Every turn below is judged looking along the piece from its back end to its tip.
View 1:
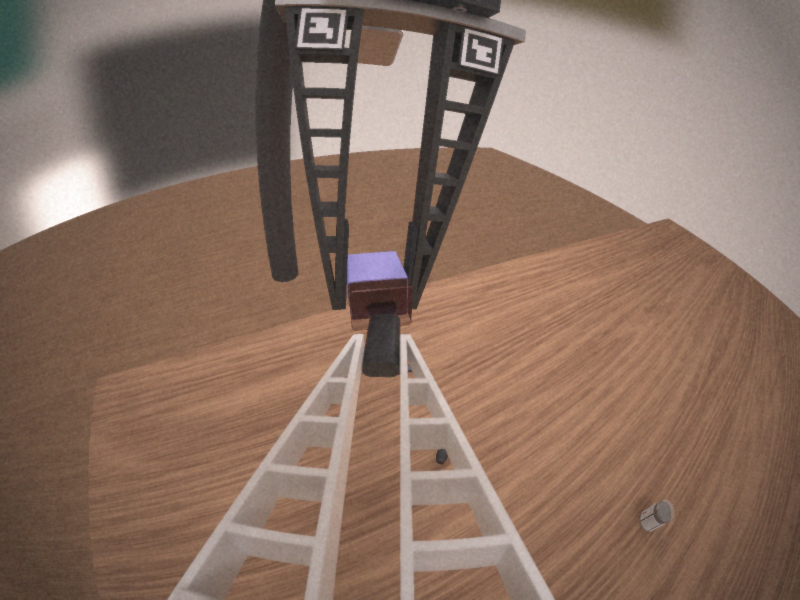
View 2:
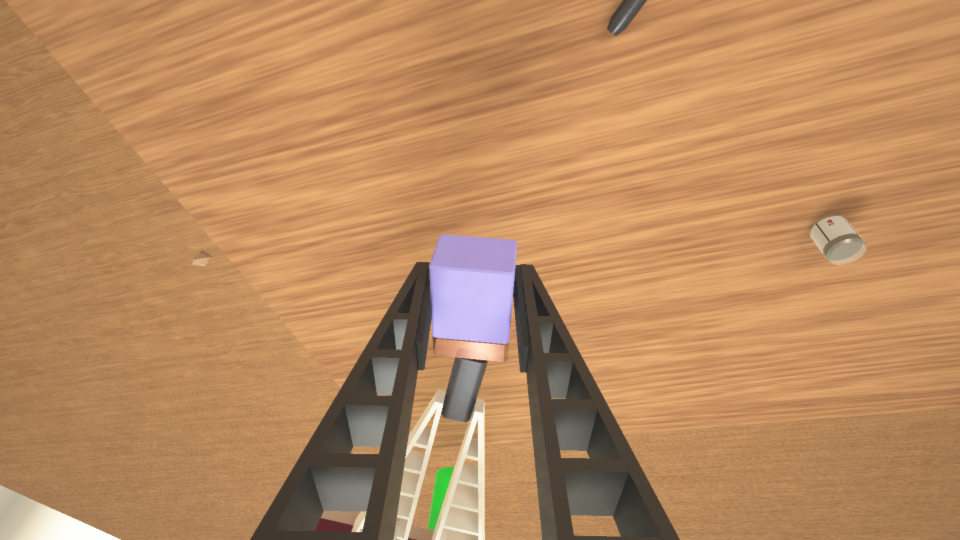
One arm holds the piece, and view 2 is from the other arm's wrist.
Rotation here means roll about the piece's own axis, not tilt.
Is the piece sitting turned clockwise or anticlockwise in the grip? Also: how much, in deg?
0°
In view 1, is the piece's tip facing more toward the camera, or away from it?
Away
